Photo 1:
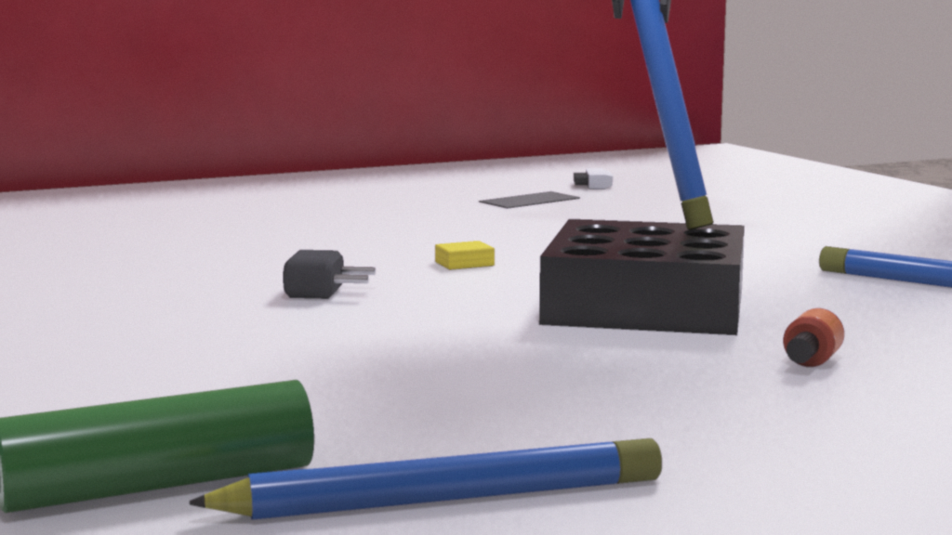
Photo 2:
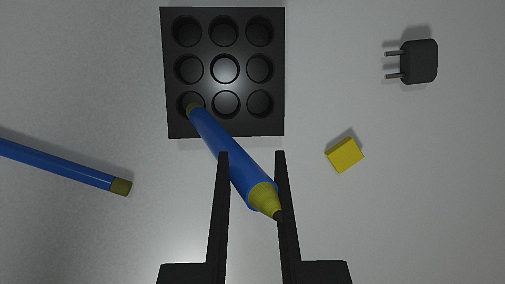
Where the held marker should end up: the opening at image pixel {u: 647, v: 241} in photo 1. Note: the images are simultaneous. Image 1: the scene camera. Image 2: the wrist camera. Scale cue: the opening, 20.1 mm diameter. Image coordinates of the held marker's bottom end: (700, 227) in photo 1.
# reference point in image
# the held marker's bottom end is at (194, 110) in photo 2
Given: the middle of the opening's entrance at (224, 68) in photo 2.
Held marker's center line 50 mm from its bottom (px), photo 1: (676, 130)
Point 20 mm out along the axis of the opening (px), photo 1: (648, 200)
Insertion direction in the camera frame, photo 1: [0.00, 0.98, 0.21]
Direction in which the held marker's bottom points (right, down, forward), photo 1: [0.24, 0.97, -0.01]
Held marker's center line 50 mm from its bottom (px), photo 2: (210, 130)
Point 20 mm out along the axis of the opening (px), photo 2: (224, 67)
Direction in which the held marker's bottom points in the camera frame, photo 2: [-0.36, -0.33, 0.87]
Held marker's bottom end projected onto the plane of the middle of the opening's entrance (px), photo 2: (194, 110)
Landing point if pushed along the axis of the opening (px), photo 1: (700, 231)
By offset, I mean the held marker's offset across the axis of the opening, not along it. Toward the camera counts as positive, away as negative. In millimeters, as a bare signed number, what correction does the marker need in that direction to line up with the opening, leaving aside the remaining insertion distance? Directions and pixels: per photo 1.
29.1
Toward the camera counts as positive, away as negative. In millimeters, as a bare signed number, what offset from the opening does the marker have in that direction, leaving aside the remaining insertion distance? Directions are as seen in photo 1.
-29.1
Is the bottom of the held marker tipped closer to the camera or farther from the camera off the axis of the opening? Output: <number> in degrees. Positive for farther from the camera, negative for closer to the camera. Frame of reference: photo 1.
-11
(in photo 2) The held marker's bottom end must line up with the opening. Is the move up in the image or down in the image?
Up
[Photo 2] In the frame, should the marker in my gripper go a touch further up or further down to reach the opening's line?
up
